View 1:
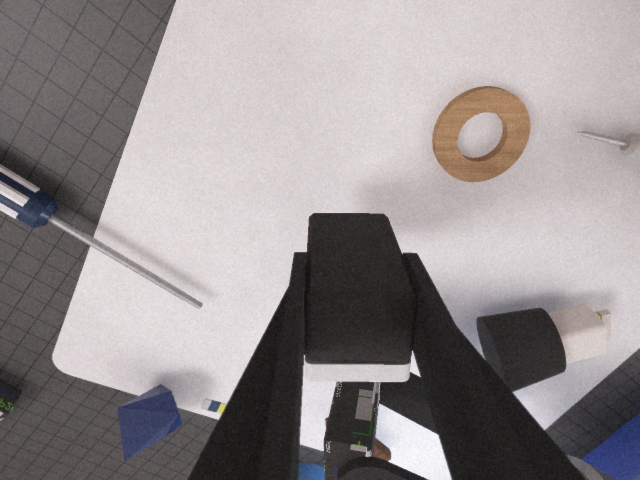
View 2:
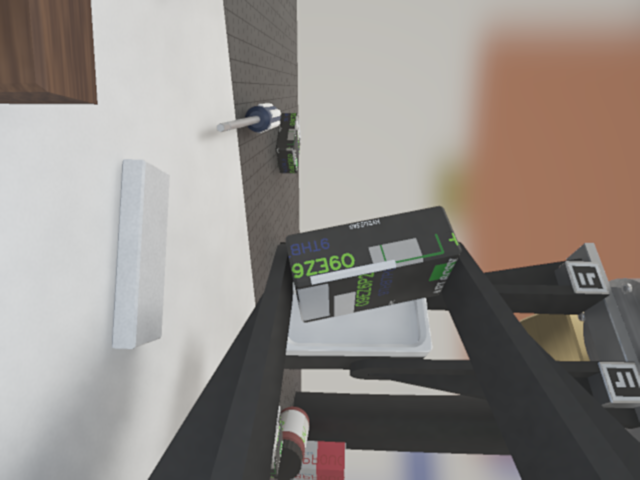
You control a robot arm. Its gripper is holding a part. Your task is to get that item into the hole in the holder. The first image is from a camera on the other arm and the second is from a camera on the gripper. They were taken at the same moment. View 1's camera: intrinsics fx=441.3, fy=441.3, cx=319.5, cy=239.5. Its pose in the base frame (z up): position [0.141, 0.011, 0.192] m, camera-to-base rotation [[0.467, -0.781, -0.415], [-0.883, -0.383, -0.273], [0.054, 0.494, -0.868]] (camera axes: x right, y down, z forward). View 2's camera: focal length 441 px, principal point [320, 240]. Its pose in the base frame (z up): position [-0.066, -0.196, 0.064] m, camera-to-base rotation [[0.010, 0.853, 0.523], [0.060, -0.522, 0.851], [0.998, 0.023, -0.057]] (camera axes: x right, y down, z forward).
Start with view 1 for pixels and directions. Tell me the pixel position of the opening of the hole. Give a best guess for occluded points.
[350, 321]

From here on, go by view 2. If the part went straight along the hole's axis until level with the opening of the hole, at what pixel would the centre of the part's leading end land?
[354, 321]

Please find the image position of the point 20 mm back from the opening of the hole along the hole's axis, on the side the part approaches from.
[360, 294]

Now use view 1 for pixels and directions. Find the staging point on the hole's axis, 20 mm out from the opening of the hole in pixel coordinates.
[348, 365]

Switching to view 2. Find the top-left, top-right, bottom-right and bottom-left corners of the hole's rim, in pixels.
[288, 286], [416, 289], [423, 342], [286, 341]

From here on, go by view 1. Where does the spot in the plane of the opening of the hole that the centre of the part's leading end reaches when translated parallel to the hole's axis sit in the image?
[359, 320]

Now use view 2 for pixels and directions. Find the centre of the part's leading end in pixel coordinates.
[365, 287]

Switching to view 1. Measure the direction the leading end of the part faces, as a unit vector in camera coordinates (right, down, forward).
[-0.02, -0.87, -0.49]

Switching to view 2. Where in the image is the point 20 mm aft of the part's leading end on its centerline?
[369, 262]

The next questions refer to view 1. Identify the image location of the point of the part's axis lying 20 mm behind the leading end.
[354, 425]

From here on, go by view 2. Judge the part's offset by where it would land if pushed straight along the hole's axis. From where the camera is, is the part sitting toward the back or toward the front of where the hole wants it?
front

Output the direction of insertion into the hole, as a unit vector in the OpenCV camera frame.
[-0.06, 0.51, 0.86]

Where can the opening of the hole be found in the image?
[354, 314]

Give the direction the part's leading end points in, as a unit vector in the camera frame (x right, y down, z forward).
[0.03, 0.49, 0.87]

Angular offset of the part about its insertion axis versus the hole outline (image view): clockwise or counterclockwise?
counterclockwise

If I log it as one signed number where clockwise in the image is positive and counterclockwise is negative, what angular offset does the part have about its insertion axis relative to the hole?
-12°

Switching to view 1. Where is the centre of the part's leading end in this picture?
[355, 391]

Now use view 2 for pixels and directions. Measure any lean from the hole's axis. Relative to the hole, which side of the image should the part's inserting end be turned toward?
Left

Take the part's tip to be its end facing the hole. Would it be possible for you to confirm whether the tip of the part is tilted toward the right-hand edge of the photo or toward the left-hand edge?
It is tilted toward the right-hand edge.

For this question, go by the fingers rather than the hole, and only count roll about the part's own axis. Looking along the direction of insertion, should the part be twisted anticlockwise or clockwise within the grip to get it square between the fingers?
clockwise

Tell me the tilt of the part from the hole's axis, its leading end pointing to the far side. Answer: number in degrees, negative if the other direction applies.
3

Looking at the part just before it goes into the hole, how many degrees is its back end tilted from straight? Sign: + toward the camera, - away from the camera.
+3°

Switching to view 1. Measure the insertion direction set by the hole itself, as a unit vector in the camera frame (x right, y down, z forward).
[0.01, -0.91, -0.41]

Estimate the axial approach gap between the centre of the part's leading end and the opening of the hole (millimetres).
33.3

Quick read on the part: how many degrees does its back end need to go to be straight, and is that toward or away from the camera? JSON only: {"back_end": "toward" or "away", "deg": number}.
{"back_end": "toward", "deg": 5}

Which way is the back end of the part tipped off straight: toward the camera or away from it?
The back end is tipped away from the camera.
